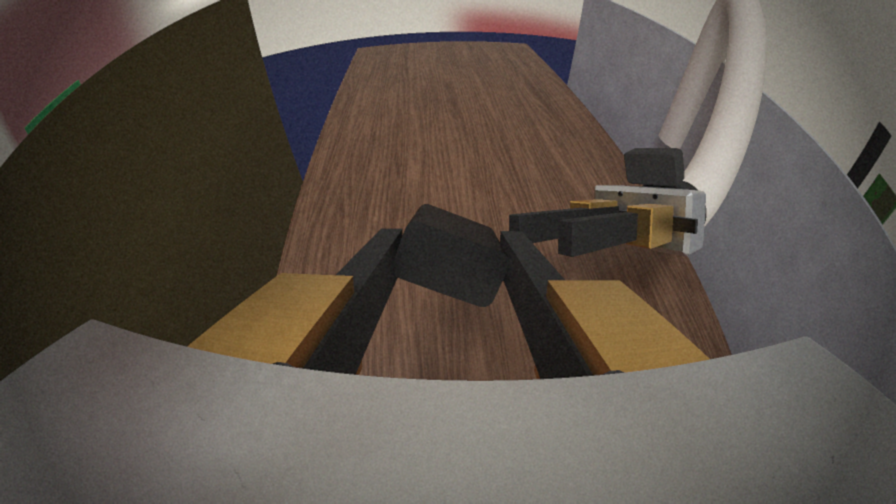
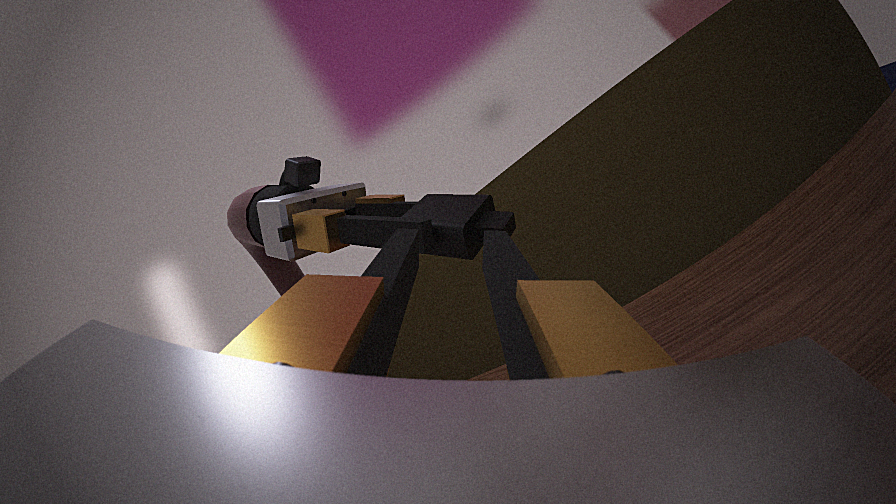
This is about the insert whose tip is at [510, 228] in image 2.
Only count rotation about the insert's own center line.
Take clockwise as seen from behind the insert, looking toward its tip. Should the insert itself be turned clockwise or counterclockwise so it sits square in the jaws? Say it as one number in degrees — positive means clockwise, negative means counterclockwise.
-20
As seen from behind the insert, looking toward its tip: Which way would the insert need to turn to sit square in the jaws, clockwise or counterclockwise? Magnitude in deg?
Counterclockwise, 20 degrees
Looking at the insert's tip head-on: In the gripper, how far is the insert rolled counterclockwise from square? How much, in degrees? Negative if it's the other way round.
20
